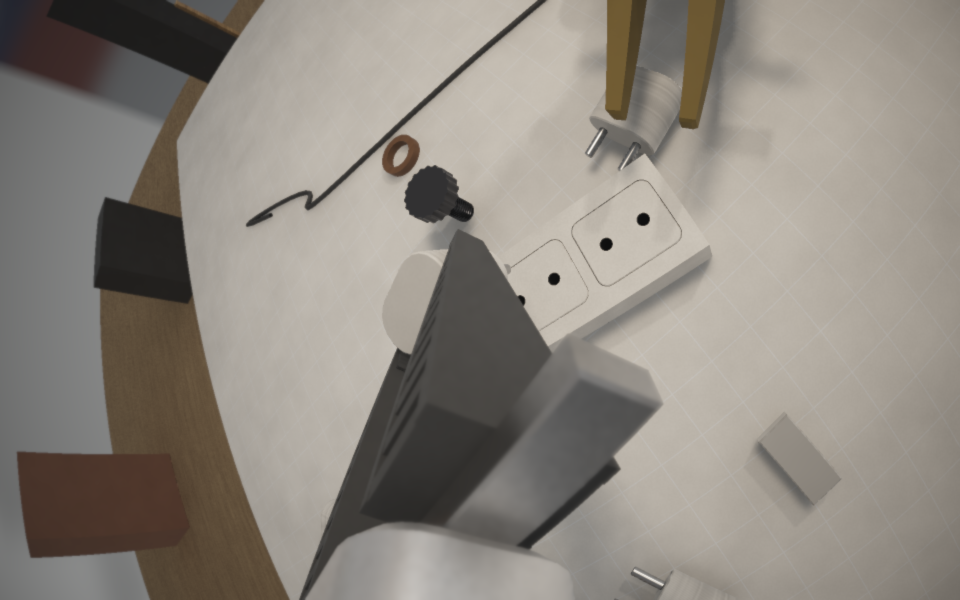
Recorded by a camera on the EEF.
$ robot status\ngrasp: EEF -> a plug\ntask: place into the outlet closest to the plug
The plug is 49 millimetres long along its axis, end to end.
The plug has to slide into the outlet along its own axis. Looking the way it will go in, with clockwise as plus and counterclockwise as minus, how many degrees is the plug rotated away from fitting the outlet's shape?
-20°
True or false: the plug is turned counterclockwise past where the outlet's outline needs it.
True
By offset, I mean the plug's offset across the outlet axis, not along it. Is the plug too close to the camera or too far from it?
Too far
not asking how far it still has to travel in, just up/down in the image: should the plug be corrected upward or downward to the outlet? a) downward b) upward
b
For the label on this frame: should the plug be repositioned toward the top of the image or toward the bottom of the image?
Top
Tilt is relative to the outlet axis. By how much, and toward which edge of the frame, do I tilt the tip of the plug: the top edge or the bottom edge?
16° toward the bottom edge
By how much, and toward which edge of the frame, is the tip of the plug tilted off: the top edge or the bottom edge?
16° toward the top edge
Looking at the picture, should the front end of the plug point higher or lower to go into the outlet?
lower
